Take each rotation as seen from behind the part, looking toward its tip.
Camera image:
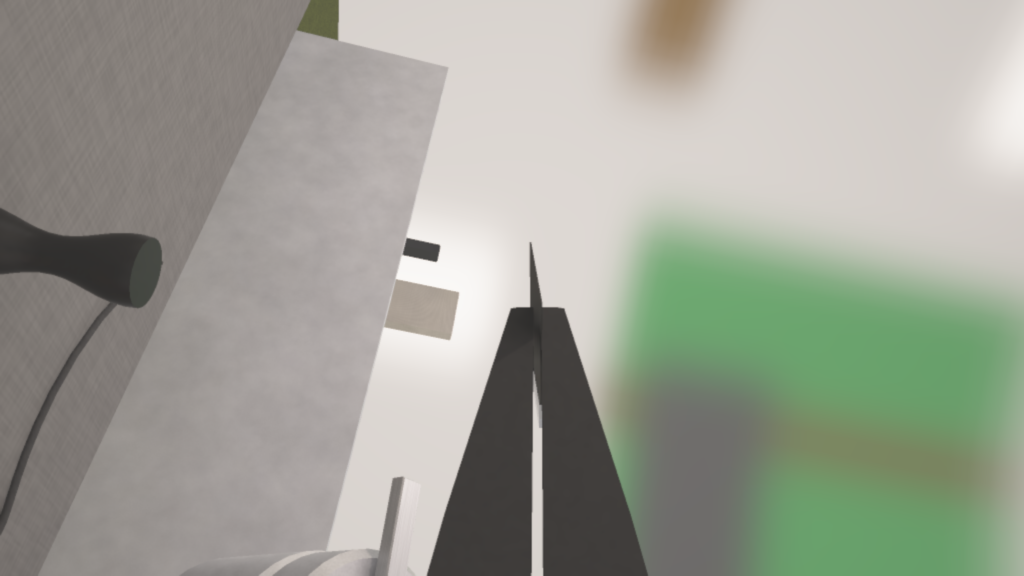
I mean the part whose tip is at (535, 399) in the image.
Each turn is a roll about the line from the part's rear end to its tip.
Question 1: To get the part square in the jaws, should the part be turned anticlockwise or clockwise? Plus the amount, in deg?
clockwise, 8°
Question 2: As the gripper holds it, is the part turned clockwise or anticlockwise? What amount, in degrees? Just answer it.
anticlockwise, 8°
